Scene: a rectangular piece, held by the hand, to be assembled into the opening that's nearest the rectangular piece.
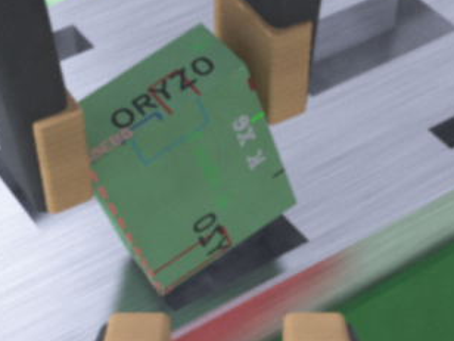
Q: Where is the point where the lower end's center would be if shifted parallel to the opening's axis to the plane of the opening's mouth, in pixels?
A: (210, 247)

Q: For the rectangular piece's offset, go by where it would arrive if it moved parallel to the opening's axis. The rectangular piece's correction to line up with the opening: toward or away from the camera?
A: Toward

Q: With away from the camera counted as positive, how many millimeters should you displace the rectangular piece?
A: -1.0 mm

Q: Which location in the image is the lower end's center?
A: (210, 225)

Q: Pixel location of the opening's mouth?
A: (220, 250)

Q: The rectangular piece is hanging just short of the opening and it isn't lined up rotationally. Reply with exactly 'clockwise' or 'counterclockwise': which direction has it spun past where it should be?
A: clockwise

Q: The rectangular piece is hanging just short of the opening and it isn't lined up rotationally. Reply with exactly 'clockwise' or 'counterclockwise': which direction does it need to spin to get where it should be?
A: counterclockwise

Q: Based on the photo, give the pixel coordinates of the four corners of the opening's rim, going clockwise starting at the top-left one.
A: (131, 259), (263, 194), (309, 241), (174, 312)

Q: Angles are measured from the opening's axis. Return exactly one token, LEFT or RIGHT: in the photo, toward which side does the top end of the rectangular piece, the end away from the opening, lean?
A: LEFT

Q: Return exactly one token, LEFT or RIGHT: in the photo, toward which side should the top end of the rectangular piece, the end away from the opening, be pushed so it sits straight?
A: RIGHT

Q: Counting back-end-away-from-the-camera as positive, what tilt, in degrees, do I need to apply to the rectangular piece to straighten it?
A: 4 degrees

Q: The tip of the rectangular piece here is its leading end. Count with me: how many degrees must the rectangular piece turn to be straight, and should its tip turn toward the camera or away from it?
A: 4 degrees, toward the camera.

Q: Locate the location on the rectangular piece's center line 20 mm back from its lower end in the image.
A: (181, 165)

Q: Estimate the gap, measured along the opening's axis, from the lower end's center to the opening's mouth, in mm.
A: 6.9

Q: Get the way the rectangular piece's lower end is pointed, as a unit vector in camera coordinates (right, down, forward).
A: [0.28, 0.59, 0.76]

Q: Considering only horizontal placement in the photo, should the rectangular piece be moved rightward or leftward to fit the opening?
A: It should be moved rightward.

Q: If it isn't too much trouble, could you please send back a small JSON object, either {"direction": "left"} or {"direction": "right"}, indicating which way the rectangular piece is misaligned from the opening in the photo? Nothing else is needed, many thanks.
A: {"direction": "left"}

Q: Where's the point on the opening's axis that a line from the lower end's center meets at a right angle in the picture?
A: (220, 228)

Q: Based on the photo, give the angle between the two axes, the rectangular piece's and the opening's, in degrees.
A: 17
